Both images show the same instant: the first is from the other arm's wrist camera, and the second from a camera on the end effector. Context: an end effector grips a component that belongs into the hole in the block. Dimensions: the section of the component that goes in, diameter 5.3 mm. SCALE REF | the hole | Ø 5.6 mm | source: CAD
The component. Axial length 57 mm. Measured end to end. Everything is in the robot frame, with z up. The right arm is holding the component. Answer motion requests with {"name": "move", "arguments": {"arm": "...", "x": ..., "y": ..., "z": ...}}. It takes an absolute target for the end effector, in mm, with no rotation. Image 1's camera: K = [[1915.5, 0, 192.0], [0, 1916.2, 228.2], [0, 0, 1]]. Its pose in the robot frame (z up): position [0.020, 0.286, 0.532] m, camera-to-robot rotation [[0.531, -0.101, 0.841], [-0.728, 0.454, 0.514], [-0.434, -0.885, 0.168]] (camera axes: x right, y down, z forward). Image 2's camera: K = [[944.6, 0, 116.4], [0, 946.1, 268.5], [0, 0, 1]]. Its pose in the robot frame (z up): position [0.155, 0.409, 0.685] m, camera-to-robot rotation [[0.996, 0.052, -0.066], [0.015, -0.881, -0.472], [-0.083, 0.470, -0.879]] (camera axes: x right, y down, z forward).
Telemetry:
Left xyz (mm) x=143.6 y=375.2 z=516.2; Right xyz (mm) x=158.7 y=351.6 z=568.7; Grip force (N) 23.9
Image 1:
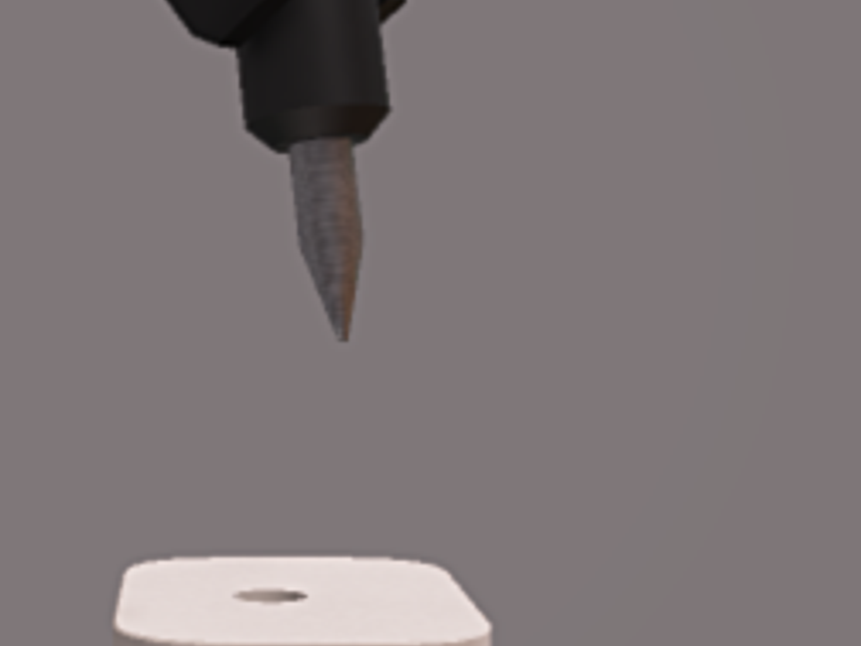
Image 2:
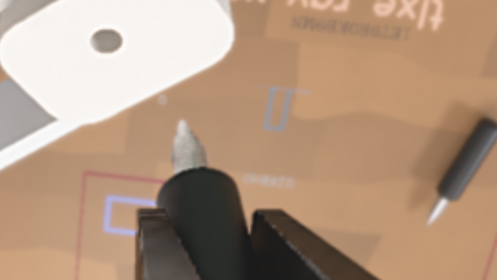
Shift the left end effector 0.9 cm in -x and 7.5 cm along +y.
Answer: {"name": "move", "arguments": {"arm": "left", "x": 134.6, "y": 450.2, "z": 516.2}}
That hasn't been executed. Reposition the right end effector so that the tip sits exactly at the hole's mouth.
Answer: {"name": "move", "arguments": {"arm": "right", "x": 145.5, "y": 359.6, "z": 553.4}}
